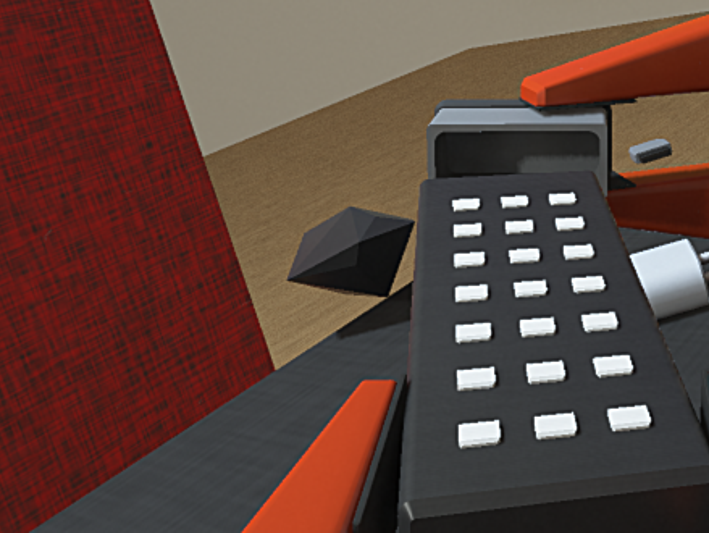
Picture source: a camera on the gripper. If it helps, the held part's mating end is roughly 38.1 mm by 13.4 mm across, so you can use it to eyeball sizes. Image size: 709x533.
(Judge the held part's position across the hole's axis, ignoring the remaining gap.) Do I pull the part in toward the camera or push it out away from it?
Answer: Pull it in toward the camera, 2 mm.
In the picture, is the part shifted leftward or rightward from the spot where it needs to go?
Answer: It's shifted rightward.
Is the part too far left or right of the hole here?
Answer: right
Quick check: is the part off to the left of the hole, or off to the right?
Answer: It's off to the right.
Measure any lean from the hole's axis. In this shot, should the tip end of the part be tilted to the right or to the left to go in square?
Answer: It should be tilted to the right.
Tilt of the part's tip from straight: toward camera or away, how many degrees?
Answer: Toward, 3°
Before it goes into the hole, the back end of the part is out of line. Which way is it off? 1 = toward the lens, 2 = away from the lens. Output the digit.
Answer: 2
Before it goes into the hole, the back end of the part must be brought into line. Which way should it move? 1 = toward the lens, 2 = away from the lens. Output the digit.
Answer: 1
